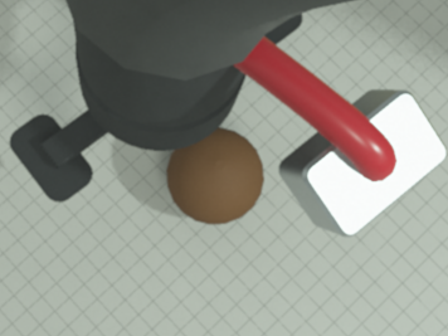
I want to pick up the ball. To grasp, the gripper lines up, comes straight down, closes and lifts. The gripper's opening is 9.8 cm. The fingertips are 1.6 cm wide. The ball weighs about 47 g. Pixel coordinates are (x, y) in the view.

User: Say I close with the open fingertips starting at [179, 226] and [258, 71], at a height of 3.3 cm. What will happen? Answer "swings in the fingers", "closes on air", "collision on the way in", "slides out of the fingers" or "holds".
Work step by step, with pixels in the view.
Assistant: Way in: clear.
The fingers overlap it by 2.0 cm from their tips.
Width at the pads: 5.0 cm
Once gripped, the pads press on it about 10° from head-on.
Weight: about 47 g
Center of mass: [214, 176], 0.5 cm horizontally from the middle of where it's gripped
The pads can hold that.
Answer: holds
